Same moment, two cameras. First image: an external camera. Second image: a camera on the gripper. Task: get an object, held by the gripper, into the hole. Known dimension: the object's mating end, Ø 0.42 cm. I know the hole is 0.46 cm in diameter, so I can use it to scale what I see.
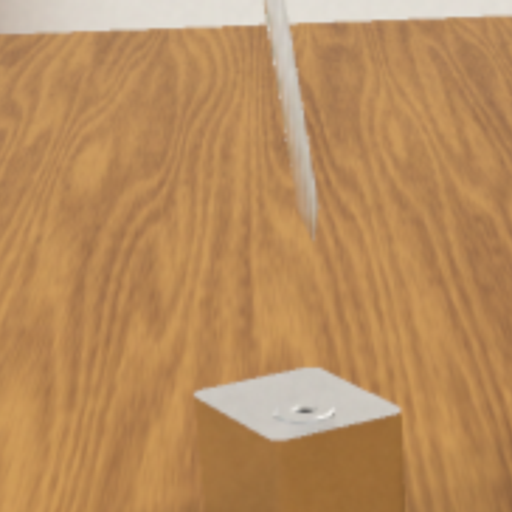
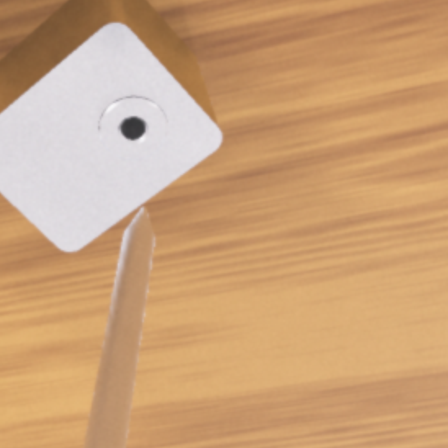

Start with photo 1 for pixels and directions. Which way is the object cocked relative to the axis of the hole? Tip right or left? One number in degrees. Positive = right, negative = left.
6

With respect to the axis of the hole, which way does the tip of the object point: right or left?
Right

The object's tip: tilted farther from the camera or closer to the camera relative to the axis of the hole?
Closer

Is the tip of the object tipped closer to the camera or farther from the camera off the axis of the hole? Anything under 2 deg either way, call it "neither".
Closer

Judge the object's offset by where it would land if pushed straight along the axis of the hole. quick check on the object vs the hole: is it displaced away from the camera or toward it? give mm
toward the camera, 0.9 mm

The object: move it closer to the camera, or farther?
Farther

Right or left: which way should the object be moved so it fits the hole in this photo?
left
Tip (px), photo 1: (313, 241)
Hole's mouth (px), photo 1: (304, 409)
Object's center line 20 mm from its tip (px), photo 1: (296, 137)
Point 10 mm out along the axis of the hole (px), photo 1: (301, 362)
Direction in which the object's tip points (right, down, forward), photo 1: [0.14, 0.94, 0.31]
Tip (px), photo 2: (144, 208)
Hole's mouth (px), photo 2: (133, 130)
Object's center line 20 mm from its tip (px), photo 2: (127, 310)
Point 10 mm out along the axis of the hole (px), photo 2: (135, 155)
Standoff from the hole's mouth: 35.0 mm
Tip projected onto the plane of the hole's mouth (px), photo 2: (133, 109)
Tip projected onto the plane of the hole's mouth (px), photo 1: (323, 409)
